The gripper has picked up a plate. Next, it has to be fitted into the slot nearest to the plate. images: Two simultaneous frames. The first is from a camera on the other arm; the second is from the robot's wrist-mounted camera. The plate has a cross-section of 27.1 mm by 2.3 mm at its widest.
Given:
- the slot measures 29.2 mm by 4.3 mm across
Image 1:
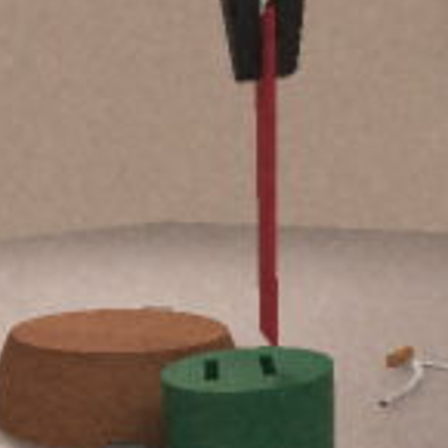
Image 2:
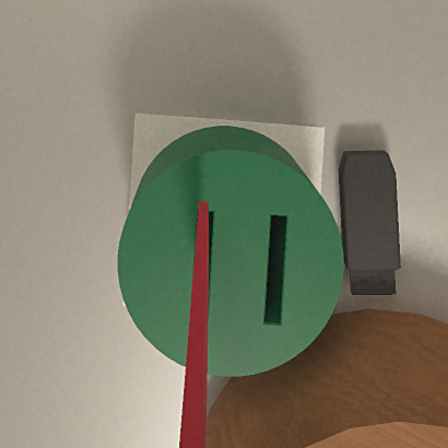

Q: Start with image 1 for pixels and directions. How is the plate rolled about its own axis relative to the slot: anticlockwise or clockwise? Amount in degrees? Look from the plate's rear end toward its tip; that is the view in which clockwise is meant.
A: Anticlockwise, 4°
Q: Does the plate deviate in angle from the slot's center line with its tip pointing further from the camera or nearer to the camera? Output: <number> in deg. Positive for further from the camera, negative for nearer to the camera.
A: 0
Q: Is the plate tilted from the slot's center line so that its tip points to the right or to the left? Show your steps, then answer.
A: Tip at (268, 337)
50 mm back along its center line: (266, 179)
If it were straight, that would be at (261, 179)
The difference has a component of 4.3 px to the right
At about 3.21 px/mm, that's 4.3 / 3.21 = 1.3 mm
Its rear end leans asin(1.3 / 50) = 1° that way, so its tip points to the left
So: Left
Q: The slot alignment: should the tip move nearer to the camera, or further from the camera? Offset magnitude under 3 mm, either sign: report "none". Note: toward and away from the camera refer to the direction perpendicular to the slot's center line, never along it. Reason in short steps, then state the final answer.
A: Image 1: tip at (268, 337), slot at (267, 364)
Image 2: tip at (203, 254), slot at (202, 265)
Let g be the gap along the axis, d the offset away from image 1's camera, and s the offset to the right in image 1
s ≈ 0.7 mm
In image 1 it looks 9.1 mm out along the axis: 0.97 g + 0.25 d = 9.1
In image 2 it looks -2.4 mm out along the axis: 0.36 g + 0.92 d - 0.15 s = -2.4
Solving: g = 11.1 mm, d = -6.9 mm
So: Further
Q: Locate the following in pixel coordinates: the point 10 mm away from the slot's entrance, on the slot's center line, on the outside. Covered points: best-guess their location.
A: (266, 336)
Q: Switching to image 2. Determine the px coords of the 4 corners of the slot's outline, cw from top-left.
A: (197, 210), (213, 211), (207, 319), (191, 318)
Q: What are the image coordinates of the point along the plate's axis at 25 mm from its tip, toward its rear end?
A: (201, 299)
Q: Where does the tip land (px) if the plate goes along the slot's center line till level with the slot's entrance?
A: (203, 239)
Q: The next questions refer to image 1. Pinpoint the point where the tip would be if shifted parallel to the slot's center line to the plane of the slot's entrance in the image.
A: (269, 369)
